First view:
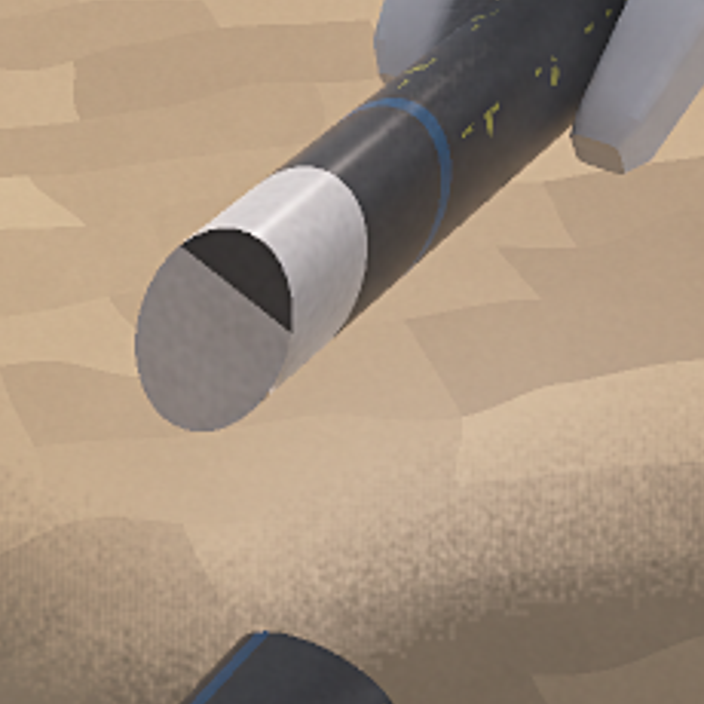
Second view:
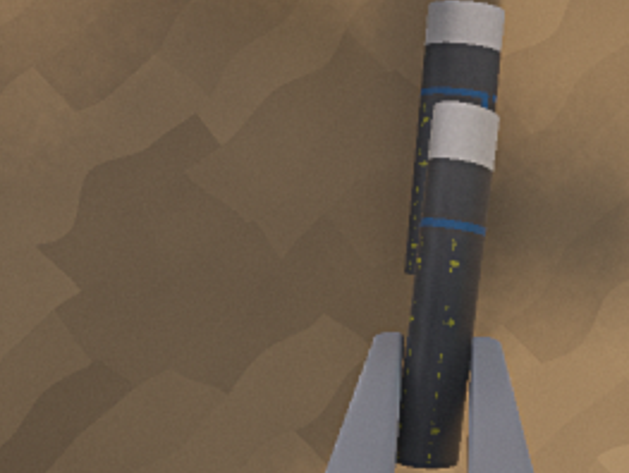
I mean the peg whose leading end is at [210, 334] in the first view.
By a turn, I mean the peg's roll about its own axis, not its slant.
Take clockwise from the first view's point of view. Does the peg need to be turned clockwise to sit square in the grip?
No
